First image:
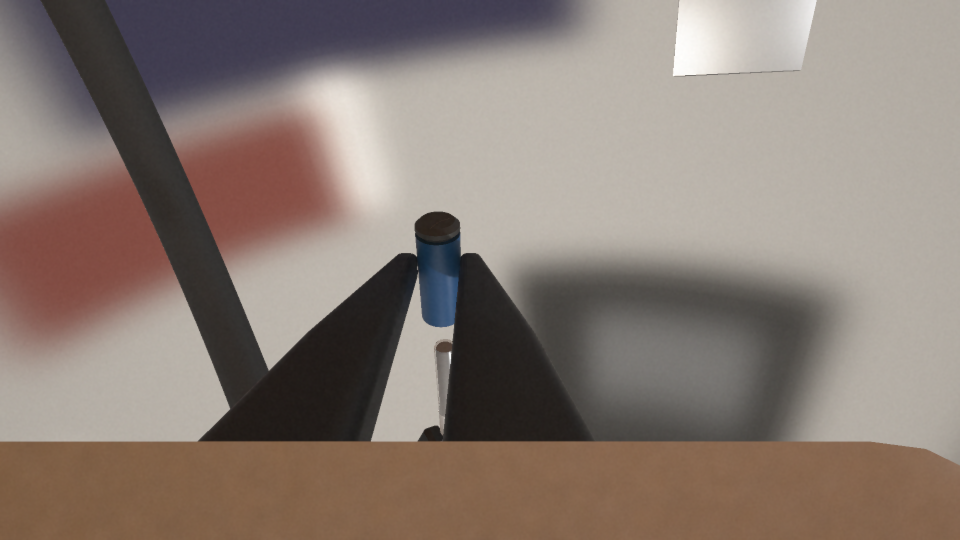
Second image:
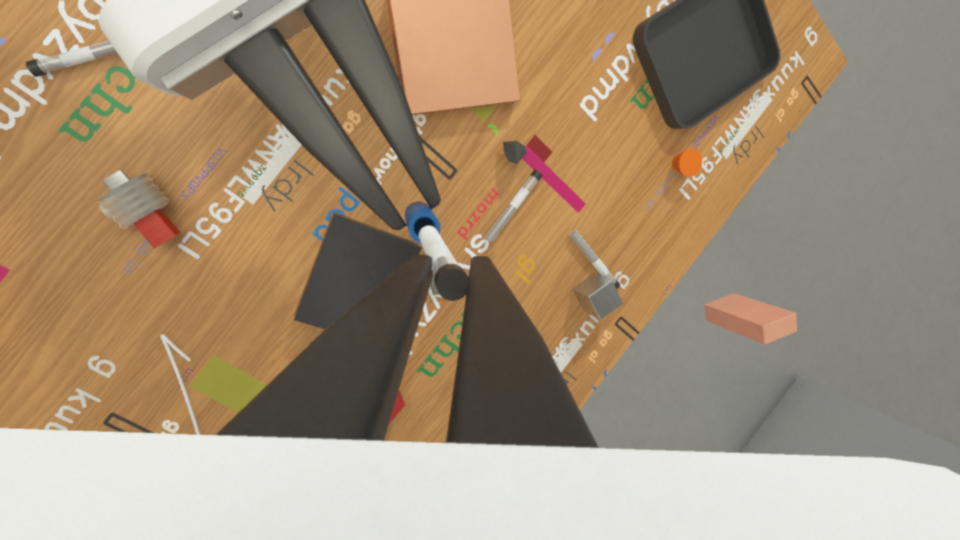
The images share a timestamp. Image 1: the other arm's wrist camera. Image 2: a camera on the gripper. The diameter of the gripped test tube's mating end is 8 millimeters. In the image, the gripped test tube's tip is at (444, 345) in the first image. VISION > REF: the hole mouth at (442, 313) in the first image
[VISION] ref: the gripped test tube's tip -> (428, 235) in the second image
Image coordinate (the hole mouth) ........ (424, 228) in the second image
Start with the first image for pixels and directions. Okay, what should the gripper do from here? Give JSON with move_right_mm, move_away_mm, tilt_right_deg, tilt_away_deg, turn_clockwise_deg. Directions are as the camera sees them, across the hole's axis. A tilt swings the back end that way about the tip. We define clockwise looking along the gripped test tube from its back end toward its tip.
{"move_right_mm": -0.3, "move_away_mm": -0.1, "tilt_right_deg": 0, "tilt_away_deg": 0, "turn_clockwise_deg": 0}
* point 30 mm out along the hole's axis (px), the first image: (445, 373)
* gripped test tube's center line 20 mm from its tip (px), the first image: (446, 383)
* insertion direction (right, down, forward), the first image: [0.00, -0.82, -0.57]
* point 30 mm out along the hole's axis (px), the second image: (431, 242)
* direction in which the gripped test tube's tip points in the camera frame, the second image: [-0.19, -0.26, 0.95]
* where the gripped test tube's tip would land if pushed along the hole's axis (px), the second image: (425, 228)
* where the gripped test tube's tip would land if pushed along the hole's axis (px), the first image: (442, 313)
